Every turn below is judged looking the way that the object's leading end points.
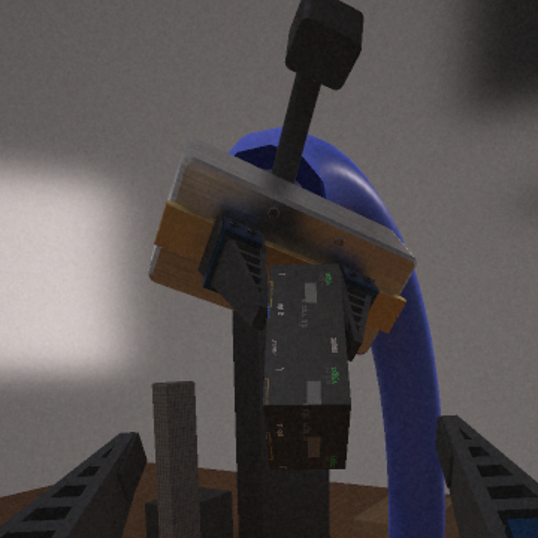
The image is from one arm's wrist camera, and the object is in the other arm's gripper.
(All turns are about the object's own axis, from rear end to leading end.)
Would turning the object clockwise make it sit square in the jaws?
No
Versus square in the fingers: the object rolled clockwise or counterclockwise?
Clockwise
